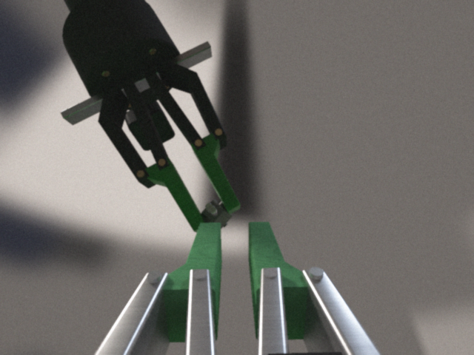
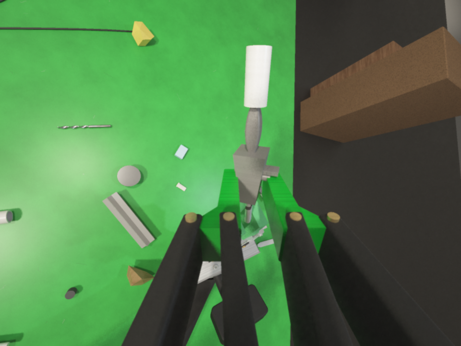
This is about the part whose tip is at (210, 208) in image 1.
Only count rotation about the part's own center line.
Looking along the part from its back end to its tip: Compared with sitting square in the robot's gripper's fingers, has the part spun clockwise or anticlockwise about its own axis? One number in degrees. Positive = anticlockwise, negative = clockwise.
-18
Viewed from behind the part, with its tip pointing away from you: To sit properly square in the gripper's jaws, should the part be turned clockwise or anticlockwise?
Anticlockwise
